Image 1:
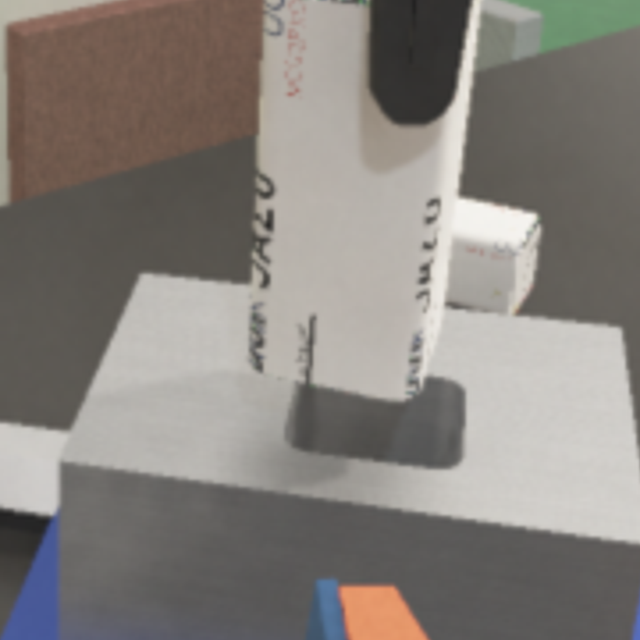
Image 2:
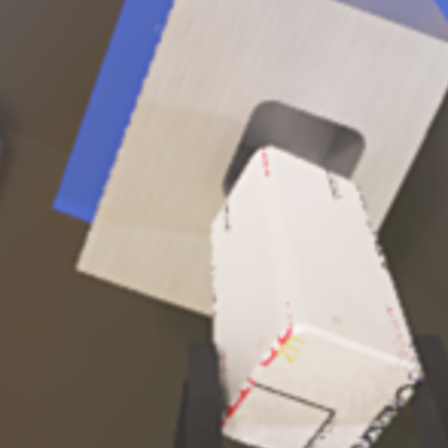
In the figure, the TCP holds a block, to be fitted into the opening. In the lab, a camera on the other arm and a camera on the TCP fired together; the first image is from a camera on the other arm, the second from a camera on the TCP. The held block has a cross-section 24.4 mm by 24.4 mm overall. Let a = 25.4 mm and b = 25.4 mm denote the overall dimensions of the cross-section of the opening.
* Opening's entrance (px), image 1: (376, 413)
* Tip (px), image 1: (345, 343)
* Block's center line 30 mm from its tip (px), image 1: (361, 161)
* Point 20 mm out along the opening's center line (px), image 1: (388, 293)
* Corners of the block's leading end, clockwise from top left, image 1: (288, 288), (438, 317), (410, 405), (248, 371)
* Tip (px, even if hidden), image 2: (285, 212)
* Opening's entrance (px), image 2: (293, 166)
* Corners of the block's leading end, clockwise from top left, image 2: (263, 145), (362, 189), (306, 274), (209, 234)
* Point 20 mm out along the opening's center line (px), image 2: (295, 211)
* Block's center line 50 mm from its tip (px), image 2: (314, 370)
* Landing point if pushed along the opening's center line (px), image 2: (284, 187)
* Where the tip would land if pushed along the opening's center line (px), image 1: (340, 409)
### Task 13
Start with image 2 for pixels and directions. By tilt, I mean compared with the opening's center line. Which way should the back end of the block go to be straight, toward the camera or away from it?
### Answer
Toward the camera, by 2°.
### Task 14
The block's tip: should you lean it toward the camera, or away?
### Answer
away
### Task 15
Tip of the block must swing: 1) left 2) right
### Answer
2
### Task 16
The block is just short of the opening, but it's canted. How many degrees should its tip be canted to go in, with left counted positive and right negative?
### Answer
-4°
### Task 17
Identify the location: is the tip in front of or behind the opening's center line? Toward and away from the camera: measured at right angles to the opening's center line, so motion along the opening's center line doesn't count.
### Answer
Behind
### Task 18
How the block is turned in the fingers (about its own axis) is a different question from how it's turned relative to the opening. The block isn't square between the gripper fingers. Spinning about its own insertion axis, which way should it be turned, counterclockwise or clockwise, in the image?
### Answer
counterclockwise
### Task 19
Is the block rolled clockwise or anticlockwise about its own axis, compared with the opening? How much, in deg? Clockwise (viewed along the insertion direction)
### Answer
Clockwise, 7 deg
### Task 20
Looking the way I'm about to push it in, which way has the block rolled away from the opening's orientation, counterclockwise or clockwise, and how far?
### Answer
Clockwise, 7°.
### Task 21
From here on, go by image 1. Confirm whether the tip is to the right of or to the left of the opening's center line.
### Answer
Left
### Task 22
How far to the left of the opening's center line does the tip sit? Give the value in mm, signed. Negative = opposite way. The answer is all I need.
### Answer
5.3
